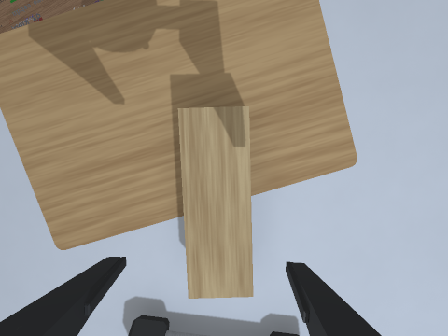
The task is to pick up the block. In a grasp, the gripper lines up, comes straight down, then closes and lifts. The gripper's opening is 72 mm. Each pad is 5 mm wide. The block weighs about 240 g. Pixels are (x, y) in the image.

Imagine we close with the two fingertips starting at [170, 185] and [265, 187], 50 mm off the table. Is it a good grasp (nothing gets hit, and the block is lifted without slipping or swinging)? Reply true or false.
true
